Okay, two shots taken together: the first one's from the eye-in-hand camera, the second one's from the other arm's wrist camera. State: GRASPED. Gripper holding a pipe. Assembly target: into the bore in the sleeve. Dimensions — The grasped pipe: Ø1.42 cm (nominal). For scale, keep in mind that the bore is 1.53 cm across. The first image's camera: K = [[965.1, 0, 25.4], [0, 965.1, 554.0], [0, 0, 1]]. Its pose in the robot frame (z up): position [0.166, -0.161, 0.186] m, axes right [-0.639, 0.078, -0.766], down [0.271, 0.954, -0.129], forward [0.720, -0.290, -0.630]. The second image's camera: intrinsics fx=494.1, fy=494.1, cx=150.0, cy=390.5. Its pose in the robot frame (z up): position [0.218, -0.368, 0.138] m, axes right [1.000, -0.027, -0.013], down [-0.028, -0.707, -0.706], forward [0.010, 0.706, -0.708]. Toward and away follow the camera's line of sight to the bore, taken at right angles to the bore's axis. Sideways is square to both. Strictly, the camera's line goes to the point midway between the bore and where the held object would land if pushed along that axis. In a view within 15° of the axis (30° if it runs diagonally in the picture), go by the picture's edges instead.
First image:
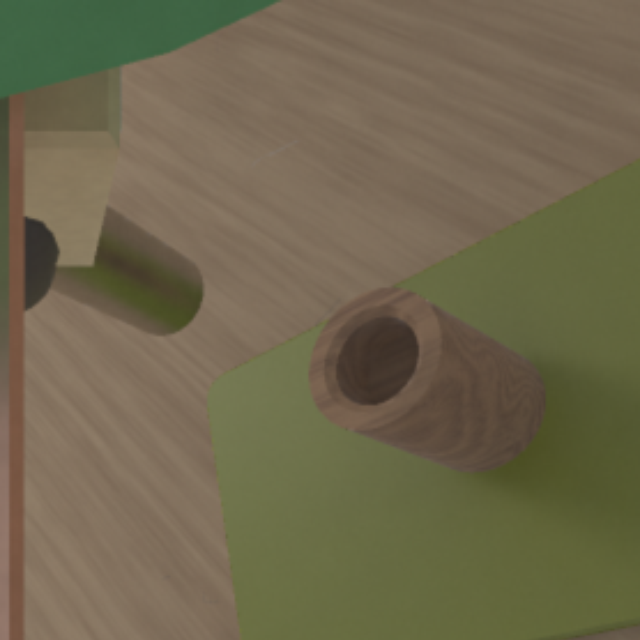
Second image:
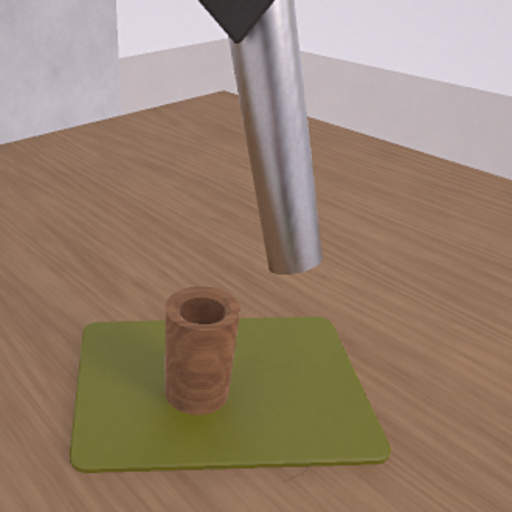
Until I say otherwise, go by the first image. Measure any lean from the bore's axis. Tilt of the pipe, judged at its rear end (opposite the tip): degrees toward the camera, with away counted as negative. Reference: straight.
19.7°
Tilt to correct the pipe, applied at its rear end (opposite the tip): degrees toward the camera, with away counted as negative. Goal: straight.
-19.7°
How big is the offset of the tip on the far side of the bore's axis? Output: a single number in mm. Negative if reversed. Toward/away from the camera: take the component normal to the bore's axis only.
26.4
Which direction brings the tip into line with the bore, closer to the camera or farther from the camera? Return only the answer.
closer
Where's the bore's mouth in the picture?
(371, 358)
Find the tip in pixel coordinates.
(165, 294)
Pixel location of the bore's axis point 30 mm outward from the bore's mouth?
(262, 307)
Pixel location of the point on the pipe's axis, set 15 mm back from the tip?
(126, 273)
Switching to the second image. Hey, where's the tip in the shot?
(295, 263)
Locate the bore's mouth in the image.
(202, 307)
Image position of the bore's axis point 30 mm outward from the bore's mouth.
(209, 219)
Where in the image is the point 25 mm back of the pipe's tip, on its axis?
(281, 166)
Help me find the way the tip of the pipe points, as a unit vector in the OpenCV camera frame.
[0.29, 0.80, 0.52]
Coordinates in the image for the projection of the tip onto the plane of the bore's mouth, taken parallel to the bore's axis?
(279, 335)
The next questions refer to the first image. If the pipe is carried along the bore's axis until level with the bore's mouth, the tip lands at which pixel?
(253, 333)
